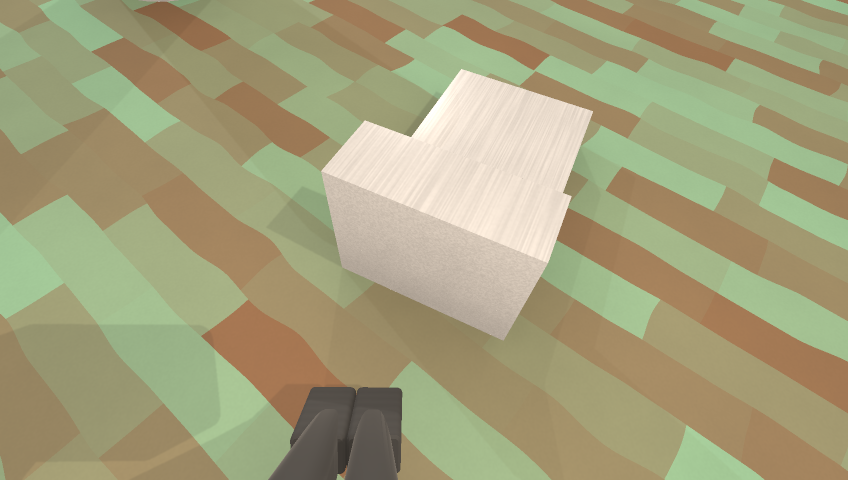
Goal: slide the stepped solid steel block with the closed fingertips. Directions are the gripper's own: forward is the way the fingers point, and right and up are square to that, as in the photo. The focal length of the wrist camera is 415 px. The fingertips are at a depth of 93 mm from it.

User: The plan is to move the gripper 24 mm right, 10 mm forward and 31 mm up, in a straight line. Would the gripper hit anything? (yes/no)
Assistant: yes

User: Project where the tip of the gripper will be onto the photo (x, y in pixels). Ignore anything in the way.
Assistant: [462, 260]

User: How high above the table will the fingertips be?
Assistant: 30 mm

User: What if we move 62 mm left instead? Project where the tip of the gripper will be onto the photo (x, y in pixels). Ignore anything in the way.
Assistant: [68, 400]
